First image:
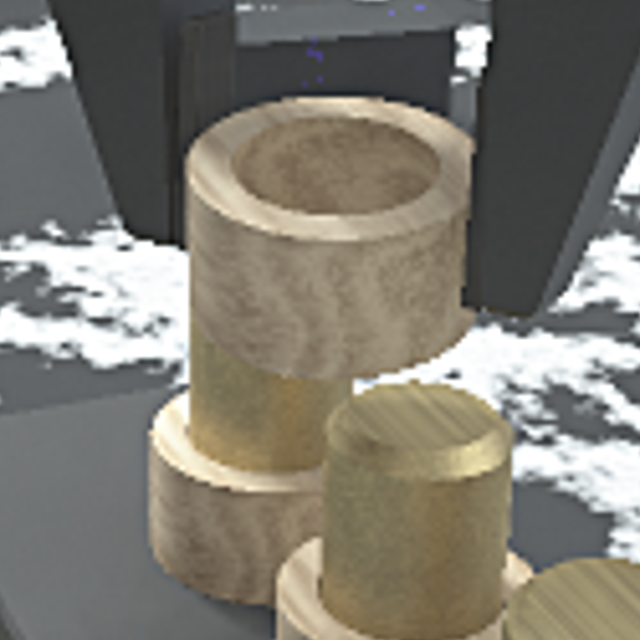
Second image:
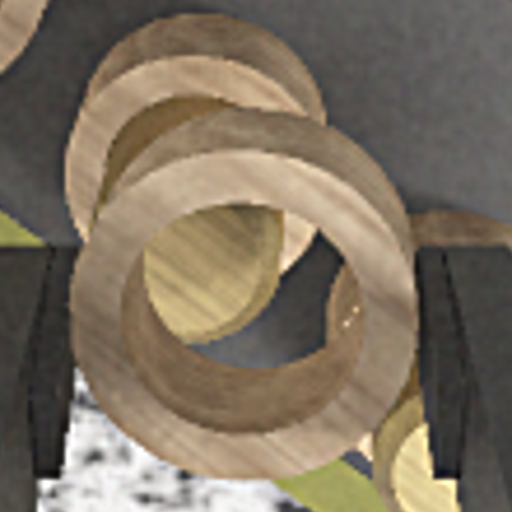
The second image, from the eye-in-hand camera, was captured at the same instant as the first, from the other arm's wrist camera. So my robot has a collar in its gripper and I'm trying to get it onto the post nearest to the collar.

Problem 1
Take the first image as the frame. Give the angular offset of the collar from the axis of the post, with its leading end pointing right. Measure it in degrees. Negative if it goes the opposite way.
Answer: 0.9
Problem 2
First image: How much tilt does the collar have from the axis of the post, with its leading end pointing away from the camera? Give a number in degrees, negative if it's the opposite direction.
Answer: 7.2
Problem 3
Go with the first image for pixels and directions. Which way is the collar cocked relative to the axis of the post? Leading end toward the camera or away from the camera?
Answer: Away
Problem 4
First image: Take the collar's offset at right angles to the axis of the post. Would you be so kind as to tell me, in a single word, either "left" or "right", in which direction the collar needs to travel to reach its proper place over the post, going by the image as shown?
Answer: right
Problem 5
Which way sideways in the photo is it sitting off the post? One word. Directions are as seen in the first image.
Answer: left
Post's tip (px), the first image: x=421, y=414
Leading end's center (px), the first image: x=333, y=301
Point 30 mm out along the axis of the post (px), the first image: x=438, y=121
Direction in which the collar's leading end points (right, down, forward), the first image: [0.01, 0.86, 0.50]
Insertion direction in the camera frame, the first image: [-0.02, 0.92, 0.39]
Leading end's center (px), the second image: x=254, y=264
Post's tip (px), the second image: x=182, y=264
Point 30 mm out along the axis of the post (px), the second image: x=156, y=426
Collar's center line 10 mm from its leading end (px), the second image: x=246, y=302
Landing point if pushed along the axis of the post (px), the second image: x=258, y=205
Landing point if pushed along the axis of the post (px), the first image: x=328, y=421
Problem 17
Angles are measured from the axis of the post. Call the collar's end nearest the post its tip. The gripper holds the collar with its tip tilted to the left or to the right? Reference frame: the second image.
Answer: The tip is tilted to the right.
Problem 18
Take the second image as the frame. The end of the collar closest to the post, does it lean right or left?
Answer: It leans right.
